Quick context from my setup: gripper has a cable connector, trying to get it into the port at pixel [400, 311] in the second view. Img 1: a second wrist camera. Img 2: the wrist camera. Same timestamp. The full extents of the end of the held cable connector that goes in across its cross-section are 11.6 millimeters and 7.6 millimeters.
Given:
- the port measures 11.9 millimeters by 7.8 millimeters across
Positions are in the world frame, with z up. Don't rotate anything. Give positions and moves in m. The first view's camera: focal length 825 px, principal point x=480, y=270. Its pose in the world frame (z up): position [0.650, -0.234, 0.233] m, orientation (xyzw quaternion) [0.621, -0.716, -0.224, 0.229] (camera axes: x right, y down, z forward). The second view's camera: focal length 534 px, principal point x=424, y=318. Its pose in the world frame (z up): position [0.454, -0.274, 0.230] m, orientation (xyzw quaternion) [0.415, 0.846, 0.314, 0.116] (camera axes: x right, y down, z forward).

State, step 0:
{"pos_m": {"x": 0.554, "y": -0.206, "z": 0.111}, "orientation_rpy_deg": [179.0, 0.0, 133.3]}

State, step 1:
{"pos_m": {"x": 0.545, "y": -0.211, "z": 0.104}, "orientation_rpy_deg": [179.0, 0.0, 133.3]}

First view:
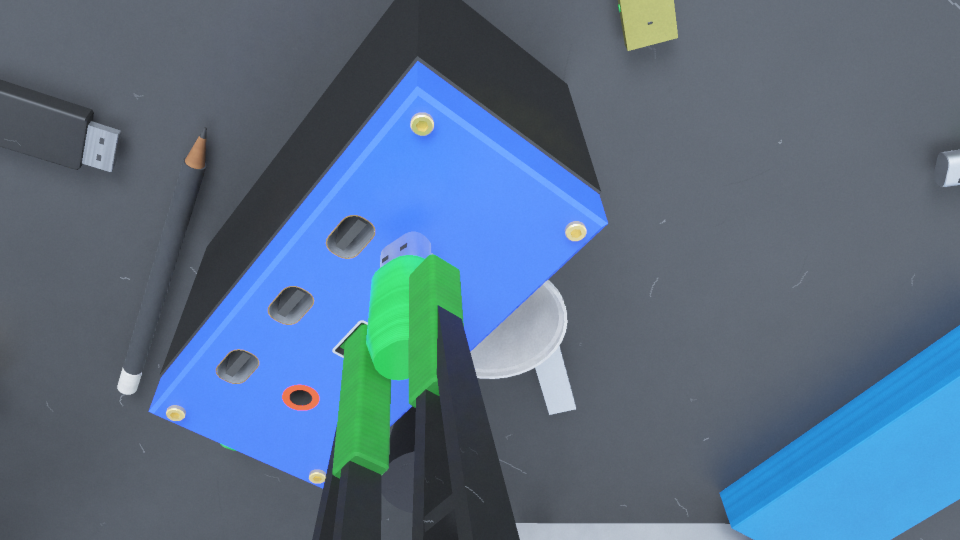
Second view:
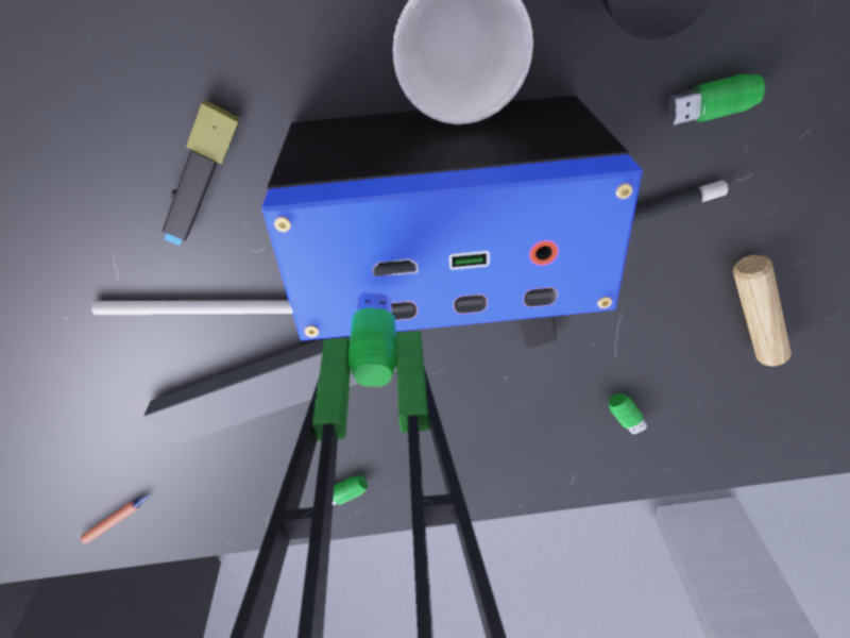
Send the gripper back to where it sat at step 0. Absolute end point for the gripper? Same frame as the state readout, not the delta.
{"x": 0.554, "y": -0.206, "z": 0.111}
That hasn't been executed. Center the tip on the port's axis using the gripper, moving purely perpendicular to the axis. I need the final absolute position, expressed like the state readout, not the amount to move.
{"x": 0.546, "y": -0.198, "z": 0.104}
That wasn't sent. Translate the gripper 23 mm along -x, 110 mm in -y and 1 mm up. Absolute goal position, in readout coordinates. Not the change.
{"x": 0.522, "y": -0.321, "z": 0.105}
